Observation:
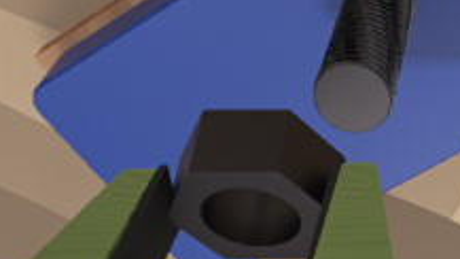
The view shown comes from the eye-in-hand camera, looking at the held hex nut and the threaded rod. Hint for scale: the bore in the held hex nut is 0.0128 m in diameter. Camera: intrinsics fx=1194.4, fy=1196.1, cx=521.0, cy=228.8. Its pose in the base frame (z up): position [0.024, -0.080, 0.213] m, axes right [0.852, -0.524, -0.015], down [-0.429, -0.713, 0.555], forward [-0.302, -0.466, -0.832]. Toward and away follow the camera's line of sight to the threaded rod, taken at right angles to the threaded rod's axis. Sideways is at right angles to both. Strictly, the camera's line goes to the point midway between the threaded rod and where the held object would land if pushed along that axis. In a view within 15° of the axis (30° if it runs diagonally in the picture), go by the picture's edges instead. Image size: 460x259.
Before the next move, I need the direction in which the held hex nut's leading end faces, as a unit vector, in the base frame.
[0.20, 0.30, -0.93]
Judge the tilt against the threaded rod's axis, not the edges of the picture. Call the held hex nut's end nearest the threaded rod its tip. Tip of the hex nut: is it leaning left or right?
Left.
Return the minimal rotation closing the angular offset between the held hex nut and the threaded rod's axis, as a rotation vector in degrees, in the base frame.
[-18, 12, 0]
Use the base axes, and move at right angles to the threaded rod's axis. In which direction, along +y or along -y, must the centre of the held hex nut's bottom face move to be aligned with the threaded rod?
-y
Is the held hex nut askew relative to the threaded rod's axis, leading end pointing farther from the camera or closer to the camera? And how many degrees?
20 degrees closer
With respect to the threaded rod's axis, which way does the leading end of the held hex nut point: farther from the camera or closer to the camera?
closer
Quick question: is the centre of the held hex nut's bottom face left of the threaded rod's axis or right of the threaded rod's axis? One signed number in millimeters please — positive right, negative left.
-9.1
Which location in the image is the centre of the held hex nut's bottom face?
[263, 155]
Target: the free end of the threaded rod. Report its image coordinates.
[352, 99]
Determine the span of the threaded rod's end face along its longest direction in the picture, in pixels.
80
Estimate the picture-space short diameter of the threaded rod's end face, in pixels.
69
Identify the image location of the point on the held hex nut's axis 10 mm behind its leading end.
[251, 217]
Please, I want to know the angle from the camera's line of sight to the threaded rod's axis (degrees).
29
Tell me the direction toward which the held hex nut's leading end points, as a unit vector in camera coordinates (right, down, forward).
[0.03, -0.82, 0.58]
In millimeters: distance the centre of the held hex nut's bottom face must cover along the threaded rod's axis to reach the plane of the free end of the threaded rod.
18.0 mm
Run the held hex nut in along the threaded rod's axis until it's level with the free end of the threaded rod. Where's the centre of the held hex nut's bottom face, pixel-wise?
[287, 93]
